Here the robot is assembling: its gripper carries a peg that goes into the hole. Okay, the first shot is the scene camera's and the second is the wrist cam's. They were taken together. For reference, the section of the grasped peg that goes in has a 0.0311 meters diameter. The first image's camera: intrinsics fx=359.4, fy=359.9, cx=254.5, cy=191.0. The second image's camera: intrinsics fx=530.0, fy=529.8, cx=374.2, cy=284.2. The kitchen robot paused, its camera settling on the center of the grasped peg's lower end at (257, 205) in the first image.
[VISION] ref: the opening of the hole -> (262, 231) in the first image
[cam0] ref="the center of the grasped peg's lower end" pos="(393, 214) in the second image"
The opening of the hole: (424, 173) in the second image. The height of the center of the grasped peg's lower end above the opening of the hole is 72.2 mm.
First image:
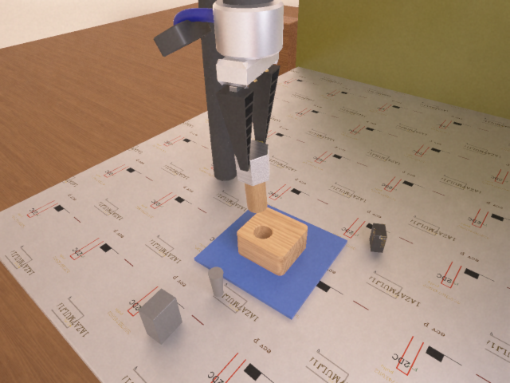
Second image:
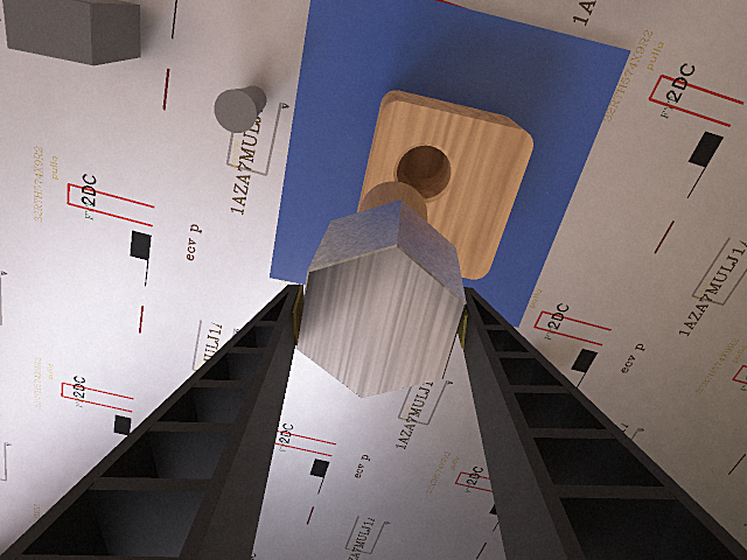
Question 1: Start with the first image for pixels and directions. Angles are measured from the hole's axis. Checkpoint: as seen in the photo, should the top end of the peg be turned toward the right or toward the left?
right
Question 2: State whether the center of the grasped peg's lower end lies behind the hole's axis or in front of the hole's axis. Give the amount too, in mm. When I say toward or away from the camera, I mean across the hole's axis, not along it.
17.9 mm in front
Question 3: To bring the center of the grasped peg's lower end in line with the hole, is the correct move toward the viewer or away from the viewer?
away
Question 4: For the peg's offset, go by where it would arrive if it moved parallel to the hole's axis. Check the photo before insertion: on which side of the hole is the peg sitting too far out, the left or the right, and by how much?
The left, 8.3 mm
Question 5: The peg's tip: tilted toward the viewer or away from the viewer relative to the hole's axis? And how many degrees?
2.7 degrees away
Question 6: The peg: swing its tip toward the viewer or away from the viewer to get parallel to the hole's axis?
toward
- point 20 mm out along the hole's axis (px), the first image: (262, 222)
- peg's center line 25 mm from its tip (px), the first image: (256, 193)
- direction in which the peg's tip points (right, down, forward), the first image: [0.08, 0.75, 0.65]
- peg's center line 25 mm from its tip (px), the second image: (390, 233)
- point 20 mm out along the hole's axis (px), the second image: (427, 183)
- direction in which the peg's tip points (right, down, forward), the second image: [0.07, -0.42, 0.90]
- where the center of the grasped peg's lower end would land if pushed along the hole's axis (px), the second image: (390, 172)
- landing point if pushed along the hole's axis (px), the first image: (258, 239)
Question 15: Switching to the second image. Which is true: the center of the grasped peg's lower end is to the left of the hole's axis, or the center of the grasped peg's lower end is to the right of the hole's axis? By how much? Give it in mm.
19.2 mm left
